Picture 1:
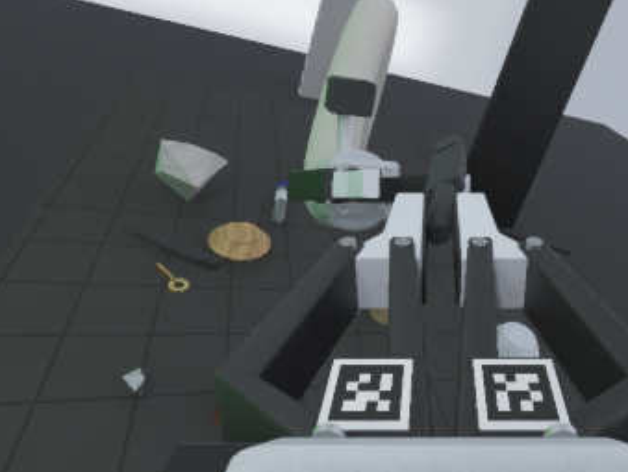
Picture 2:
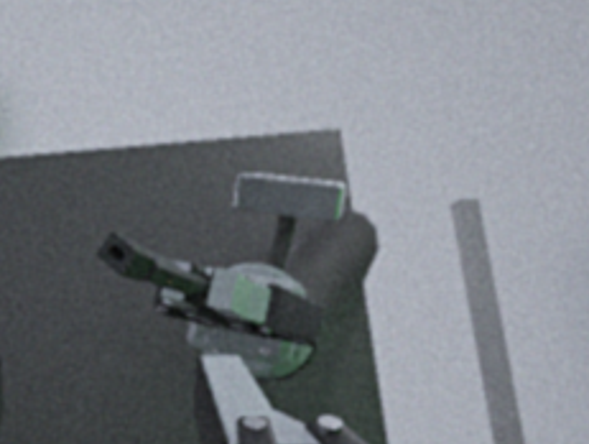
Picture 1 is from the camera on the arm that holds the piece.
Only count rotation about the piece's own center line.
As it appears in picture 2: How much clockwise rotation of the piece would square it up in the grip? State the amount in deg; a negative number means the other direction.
-28
